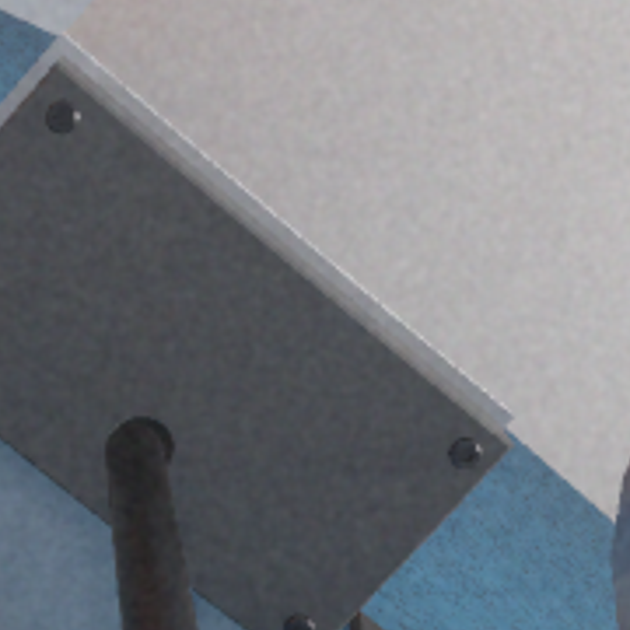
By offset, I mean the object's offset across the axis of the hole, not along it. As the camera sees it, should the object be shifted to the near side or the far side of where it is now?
the far side
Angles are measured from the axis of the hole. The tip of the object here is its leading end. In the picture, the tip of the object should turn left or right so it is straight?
right
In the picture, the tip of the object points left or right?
left
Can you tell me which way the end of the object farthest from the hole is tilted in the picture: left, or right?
Right
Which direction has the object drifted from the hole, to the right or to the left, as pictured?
It has drifted to the left.
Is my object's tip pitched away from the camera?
No.
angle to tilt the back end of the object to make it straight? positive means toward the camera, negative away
+3°
